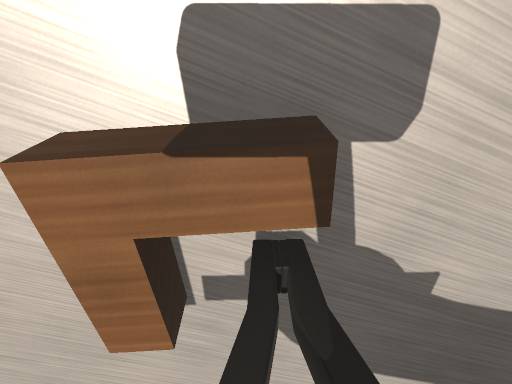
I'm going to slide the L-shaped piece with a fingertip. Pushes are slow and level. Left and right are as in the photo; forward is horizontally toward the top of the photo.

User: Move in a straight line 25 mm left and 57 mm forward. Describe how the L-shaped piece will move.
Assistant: It slides, and turns counterclockwise by about 45° (seen from above).

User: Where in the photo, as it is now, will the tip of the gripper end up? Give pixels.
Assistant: (195, 99)

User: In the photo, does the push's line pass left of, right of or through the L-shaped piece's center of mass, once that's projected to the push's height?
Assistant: Right of it
